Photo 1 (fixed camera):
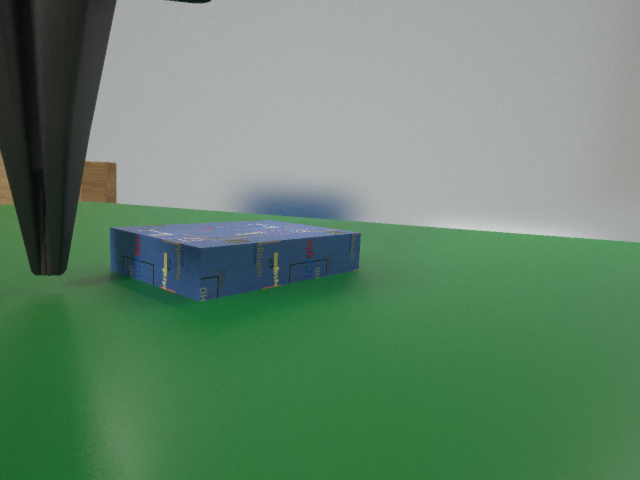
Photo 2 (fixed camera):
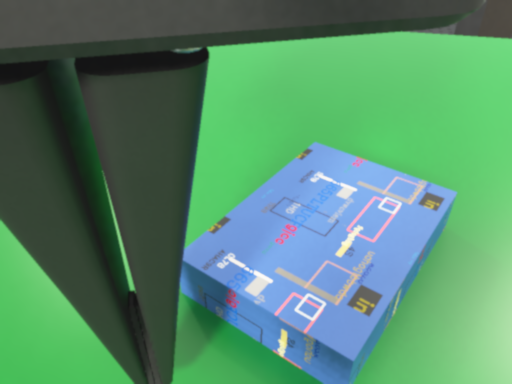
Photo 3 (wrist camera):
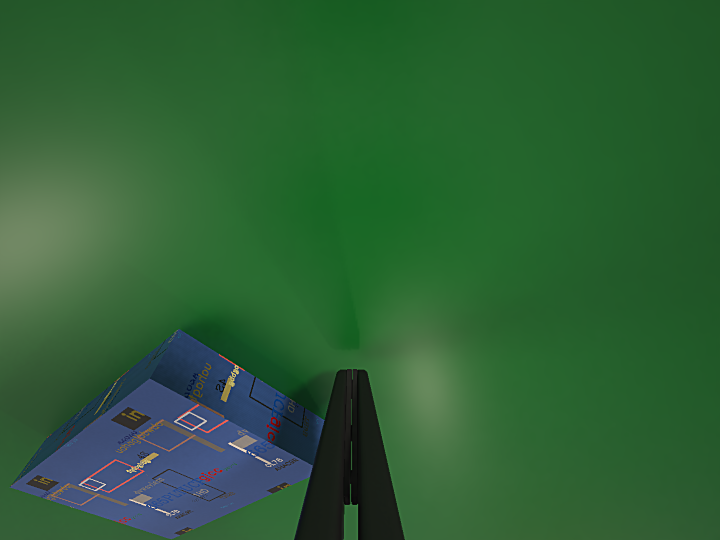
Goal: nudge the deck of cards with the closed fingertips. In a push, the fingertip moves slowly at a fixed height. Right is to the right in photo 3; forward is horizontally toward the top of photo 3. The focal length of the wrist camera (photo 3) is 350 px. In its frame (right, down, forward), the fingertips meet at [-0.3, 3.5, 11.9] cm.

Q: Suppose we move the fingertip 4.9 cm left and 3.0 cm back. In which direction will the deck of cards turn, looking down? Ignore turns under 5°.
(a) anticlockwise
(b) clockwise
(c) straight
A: c

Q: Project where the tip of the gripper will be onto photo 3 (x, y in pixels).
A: [226, 425]
